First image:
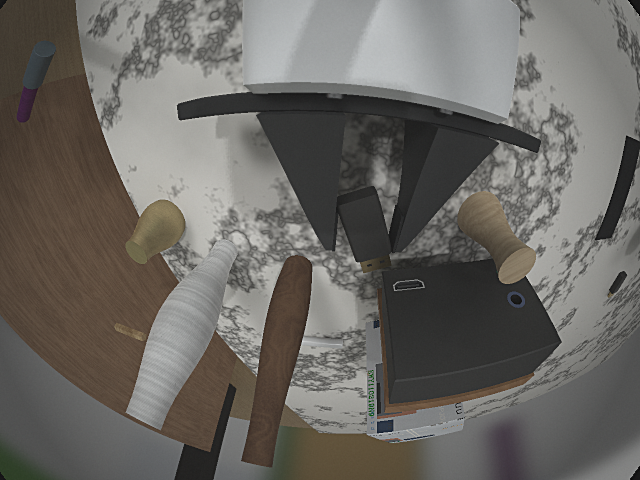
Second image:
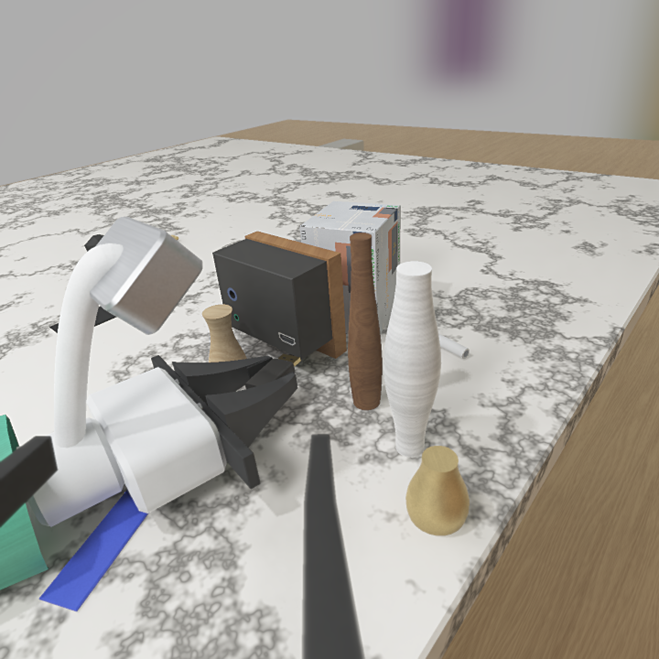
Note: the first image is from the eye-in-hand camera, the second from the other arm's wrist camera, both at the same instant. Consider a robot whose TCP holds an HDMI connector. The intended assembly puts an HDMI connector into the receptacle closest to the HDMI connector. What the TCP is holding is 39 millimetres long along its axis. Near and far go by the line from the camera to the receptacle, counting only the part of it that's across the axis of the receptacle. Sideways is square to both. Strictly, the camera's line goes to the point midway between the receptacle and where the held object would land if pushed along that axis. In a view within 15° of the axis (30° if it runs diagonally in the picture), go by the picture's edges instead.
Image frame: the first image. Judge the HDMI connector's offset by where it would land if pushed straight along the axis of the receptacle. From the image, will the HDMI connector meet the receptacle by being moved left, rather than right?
No
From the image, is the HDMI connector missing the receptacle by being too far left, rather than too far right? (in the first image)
Yes
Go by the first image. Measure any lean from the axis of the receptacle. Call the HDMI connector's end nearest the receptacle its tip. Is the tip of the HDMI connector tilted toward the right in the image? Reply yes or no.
yes
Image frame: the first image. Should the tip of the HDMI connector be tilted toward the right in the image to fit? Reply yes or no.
no
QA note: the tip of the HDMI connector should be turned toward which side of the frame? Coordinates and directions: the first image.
Left
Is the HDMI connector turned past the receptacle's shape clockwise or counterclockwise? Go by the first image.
counterclockwise
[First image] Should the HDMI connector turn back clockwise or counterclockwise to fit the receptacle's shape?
clockwise
